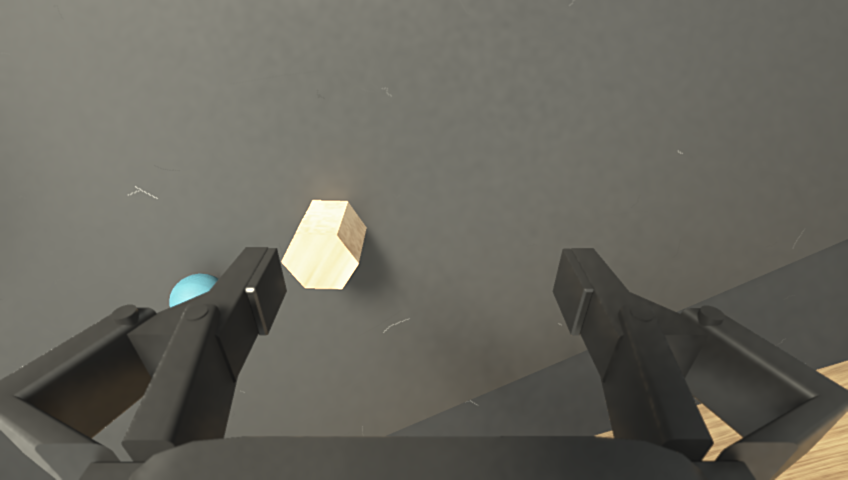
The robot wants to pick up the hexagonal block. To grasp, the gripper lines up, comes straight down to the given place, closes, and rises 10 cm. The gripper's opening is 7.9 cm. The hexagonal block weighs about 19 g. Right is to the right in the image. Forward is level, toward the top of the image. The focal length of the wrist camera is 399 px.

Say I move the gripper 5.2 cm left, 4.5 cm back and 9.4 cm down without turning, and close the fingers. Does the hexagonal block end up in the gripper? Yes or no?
Yes
